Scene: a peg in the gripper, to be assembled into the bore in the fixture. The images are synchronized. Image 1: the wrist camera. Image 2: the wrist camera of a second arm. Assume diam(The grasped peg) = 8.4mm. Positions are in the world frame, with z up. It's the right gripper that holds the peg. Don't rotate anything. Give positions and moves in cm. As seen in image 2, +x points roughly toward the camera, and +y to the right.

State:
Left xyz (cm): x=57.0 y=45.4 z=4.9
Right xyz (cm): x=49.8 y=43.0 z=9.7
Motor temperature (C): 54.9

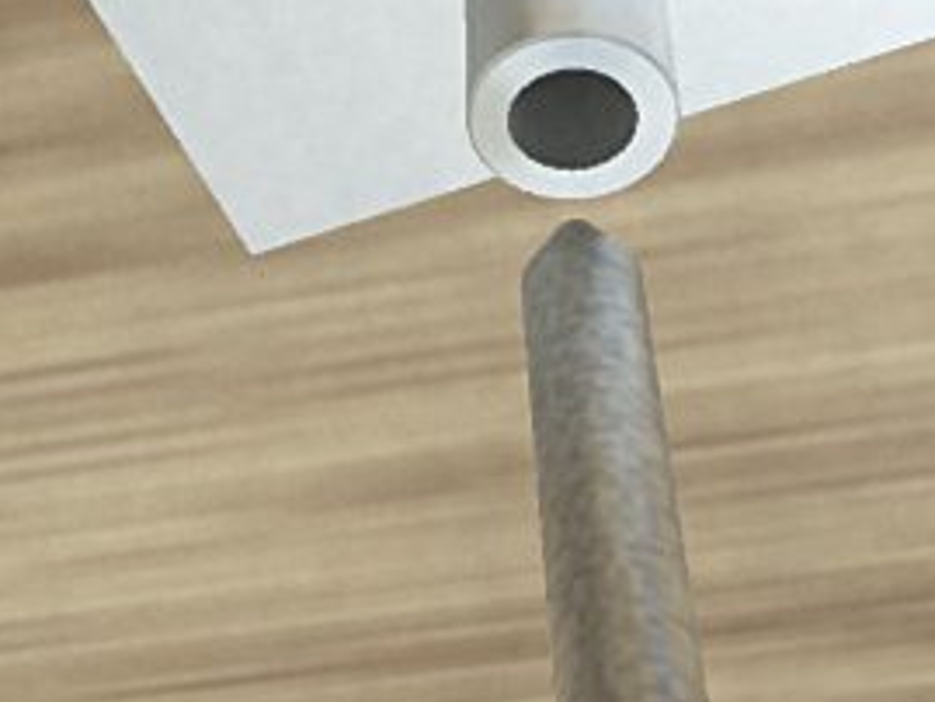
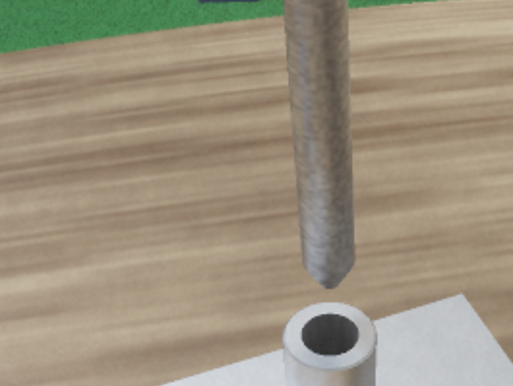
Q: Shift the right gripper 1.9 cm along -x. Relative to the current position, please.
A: x=-1.9 y=0.0 z=0.0
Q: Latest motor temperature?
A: 54.9 C
